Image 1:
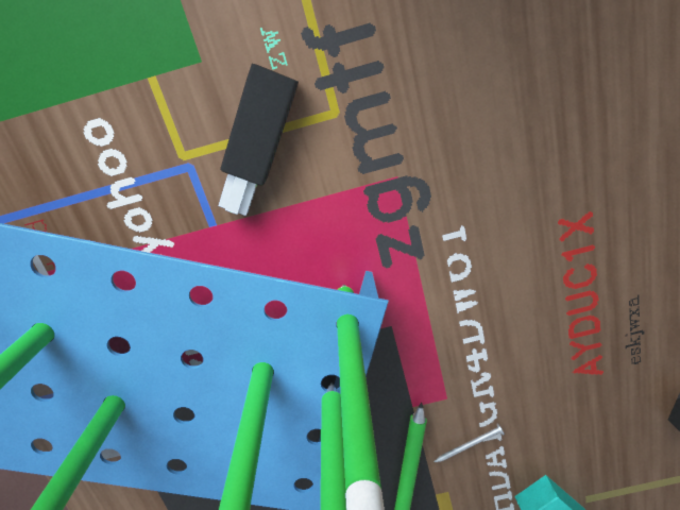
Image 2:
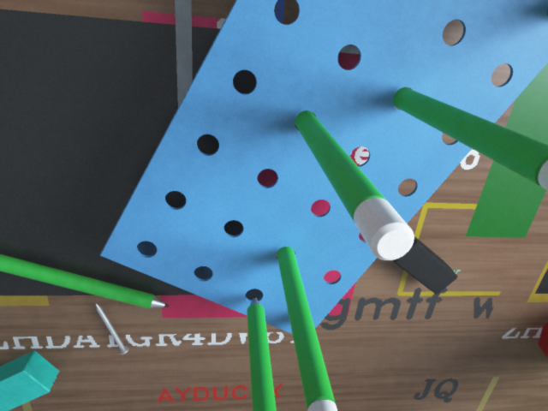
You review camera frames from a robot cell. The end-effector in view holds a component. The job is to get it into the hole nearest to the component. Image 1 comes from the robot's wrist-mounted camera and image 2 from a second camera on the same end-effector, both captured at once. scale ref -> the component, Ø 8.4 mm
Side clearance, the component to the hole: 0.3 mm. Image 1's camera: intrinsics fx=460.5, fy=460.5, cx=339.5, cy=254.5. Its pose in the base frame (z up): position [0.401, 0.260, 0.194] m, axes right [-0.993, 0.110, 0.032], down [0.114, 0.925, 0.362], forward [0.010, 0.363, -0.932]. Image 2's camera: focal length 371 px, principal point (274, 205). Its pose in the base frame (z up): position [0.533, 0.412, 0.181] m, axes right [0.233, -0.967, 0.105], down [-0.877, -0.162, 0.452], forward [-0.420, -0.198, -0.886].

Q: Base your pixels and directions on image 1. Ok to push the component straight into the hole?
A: Yes. It's lined up and straight, so guide it straight in.
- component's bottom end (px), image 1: (331, 383)
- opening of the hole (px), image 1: (331, 383)
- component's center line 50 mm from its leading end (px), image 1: (334, 483)
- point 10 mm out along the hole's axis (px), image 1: (331, 399)
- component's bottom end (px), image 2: (254, 296)
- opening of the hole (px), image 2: (254, 295)
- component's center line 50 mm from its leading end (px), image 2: (262, 383)
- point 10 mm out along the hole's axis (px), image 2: (255, 309)
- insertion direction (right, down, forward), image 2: [-0.11, -0.45, 0.89]
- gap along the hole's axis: 0.2 mm
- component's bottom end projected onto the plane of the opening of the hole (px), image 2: (254, 296)
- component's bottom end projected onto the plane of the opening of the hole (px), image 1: (331, 383)
